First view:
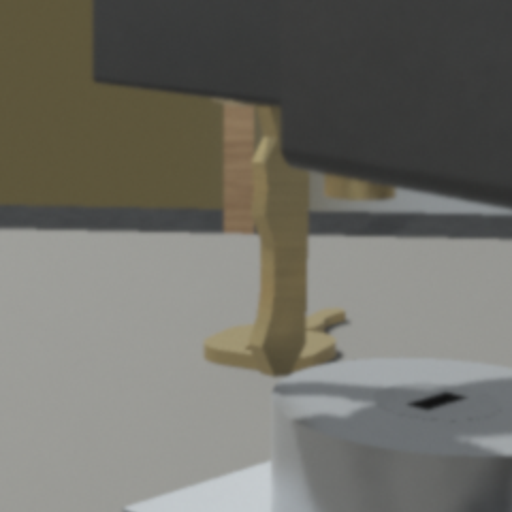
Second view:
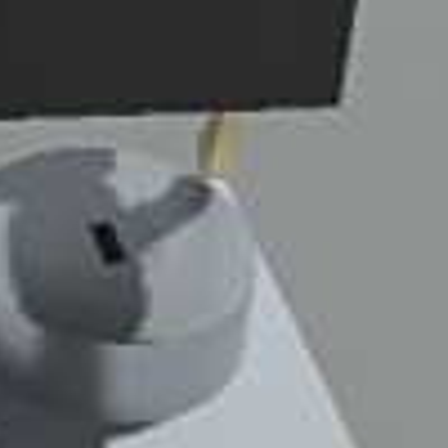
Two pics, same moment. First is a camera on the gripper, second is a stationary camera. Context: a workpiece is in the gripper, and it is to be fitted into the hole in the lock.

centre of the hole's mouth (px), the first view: (437, 401)
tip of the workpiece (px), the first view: (274, 374)
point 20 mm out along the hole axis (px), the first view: (437, 193)
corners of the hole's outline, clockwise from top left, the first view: (404, 404), (446, 392), (468, 398), (427, 411)
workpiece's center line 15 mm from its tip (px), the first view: (278, 222)
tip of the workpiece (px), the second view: (206, 173)
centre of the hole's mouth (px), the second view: (108, 243)
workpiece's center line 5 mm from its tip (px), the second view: (216, 140)
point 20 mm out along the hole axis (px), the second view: (128, 96)
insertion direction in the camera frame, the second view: [-0.03, 0.85, 0.53]
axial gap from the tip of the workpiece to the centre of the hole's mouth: 1 mm
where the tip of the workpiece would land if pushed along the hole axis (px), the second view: (205, 182)
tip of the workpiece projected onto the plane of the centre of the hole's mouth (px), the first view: (274, 386)
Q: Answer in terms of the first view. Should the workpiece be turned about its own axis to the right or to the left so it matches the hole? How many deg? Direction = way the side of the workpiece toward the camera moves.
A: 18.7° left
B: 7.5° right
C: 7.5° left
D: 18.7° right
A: B
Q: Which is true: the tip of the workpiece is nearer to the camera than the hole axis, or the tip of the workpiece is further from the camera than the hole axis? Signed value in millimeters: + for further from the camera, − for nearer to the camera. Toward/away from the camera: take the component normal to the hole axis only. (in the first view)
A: 2
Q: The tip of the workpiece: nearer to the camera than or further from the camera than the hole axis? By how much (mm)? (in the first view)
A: 2 mm further
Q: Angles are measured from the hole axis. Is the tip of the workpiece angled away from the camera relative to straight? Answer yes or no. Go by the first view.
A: no
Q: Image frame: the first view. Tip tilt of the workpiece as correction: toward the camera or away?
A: As correction, the tip should be tilted 6.6° away from the camera.
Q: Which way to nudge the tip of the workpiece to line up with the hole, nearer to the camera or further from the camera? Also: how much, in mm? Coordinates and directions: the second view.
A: 13 mm nearer
